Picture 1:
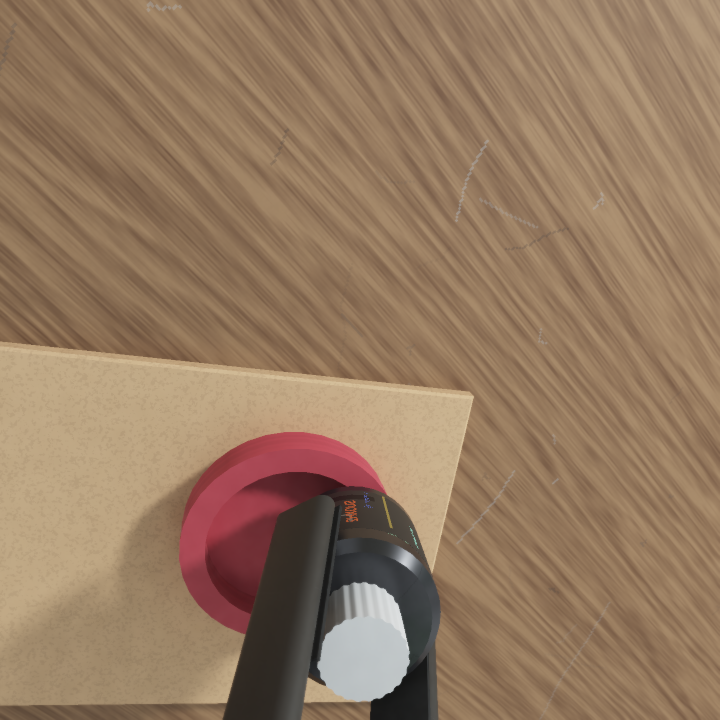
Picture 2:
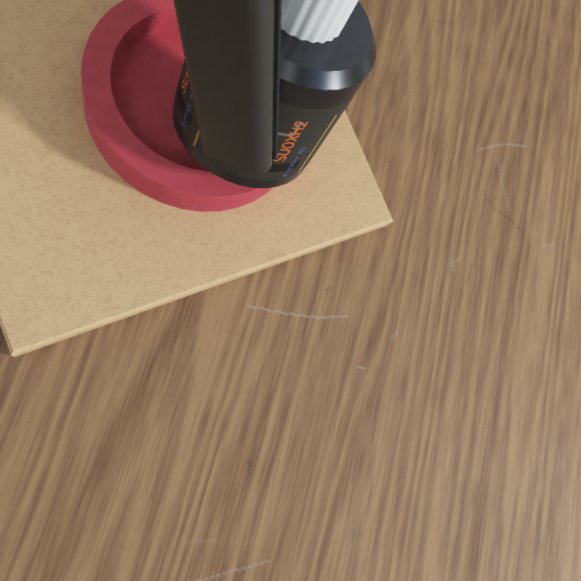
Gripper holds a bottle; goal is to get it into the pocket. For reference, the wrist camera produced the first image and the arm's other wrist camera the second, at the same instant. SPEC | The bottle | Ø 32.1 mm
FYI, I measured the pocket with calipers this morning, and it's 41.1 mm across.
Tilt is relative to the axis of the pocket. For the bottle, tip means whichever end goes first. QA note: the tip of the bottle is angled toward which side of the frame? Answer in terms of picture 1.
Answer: Right

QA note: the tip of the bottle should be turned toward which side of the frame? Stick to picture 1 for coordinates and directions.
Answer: Left

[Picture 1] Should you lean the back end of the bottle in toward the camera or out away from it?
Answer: away

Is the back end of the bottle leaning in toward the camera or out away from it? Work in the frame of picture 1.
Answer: toward

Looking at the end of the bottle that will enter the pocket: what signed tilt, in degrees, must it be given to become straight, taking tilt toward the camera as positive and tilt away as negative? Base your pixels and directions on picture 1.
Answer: 10.6°

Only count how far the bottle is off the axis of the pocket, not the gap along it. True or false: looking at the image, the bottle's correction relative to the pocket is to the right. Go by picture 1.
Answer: False
